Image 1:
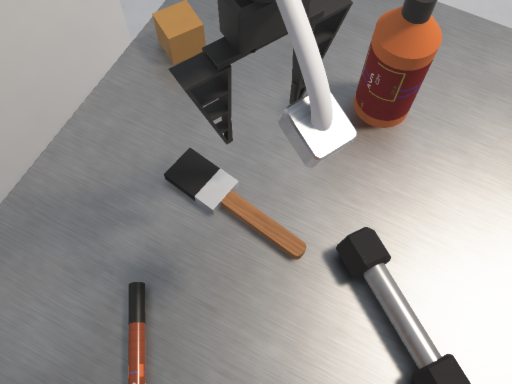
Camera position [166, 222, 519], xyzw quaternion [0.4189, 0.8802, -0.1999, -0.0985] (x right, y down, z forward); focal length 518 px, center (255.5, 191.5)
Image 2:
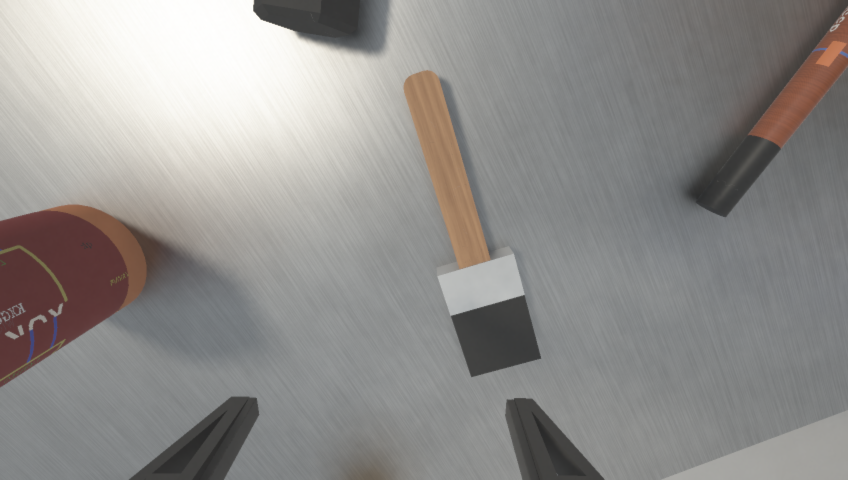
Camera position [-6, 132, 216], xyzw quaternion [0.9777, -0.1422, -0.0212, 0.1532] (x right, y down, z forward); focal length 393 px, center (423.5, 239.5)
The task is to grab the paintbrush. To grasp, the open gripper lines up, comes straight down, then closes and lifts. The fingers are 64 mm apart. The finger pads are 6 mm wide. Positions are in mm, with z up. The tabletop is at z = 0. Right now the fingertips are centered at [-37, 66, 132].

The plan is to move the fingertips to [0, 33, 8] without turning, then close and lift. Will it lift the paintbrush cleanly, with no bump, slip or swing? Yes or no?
Yes
